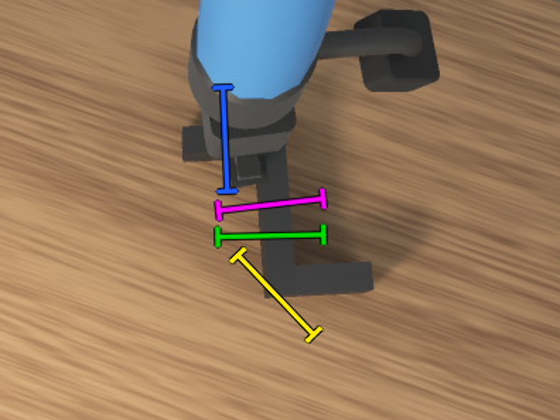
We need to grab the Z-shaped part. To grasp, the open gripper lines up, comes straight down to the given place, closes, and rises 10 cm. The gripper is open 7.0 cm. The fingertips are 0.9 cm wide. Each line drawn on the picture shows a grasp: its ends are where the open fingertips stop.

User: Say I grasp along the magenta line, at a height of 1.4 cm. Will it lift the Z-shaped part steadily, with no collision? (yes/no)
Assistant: yes
